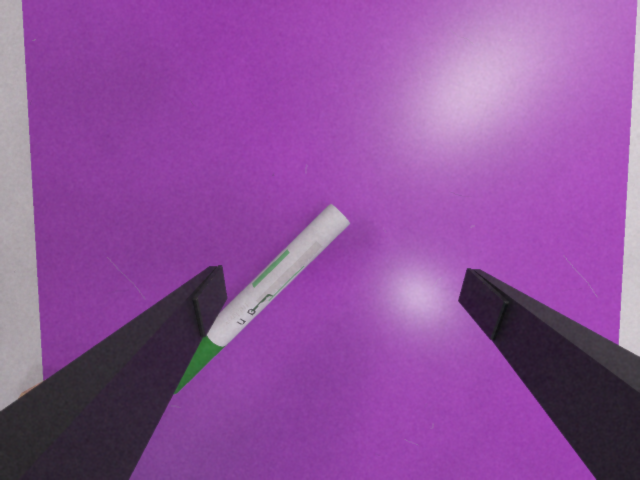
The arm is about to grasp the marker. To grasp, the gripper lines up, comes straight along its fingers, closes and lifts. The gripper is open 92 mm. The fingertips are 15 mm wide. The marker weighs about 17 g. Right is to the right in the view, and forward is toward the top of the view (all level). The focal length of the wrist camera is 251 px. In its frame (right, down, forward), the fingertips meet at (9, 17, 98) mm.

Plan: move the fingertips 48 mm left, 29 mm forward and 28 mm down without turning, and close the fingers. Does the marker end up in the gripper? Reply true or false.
false
